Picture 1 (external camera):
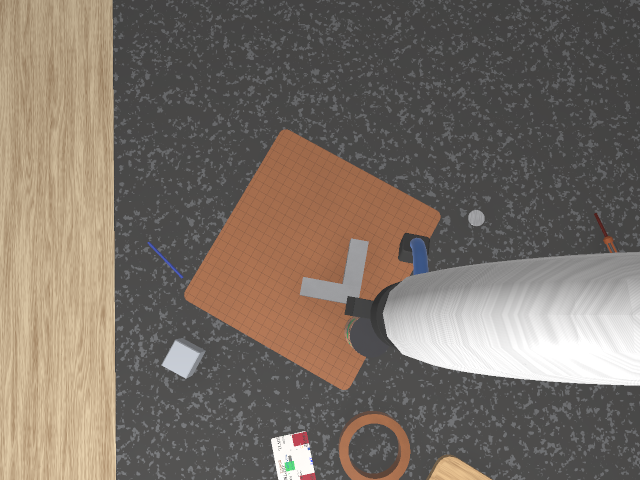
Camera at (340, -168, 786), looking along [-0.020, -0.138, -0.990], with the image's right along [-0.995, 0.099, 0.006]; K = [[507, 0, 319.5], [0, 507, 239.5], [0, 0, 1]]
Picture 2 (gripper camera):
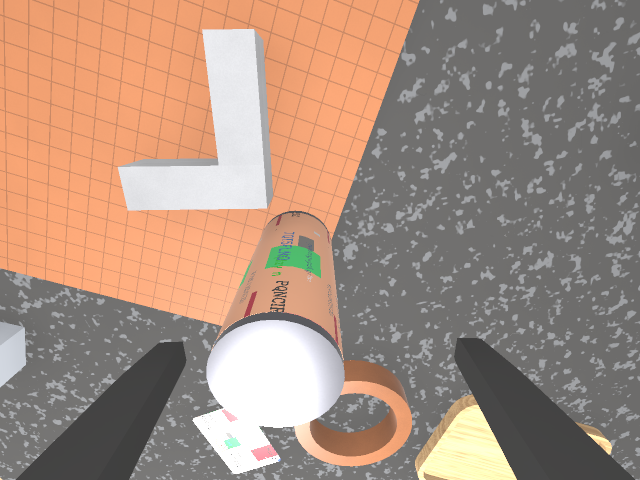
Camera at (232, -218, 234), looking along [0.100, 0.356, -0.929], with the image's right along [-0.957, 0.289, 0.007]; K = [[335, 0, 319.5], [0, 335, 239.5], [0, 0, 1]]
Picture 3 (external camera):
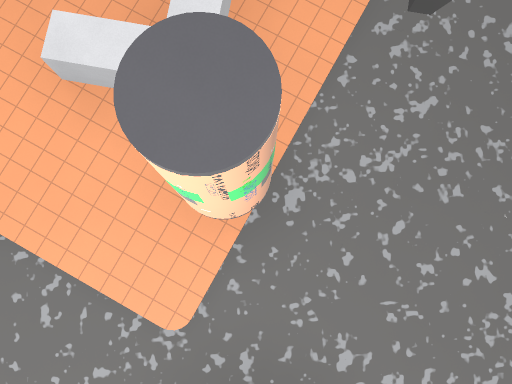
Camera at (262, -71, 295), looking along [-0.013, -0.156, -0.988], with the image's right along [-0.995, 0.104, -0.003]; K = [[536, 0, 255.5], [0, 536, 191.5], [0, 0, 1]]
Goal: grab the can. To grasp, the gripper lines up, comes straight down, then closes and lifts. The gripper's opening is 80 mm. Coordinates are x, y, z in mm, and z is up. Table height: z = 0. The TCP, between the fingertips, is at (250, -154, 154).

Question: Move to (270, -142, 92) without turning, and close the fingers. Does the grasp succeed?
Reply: Yes.

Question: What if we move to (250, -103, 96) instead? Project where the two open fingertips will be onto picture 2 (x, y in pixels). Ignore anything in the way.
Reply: (269, 350) and (426, 348)

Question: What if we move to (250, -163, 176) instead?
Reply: (131, 383) and (486, 378)

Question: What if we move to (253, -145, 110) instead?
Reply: (226, 298) and (413, 296)

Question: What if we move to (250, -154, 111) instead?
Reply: (222, 280) and (415, 278)

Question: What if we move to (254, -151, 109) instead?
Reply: (218, 285) and (406, 283)

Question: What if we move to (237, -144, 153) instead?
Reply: (240, 364) and (501, 360)

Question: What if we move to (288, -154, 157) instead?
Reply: (65, 388) and (334, 384)

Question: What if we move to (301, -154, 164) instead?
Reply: (8, 417) and (291, 413)
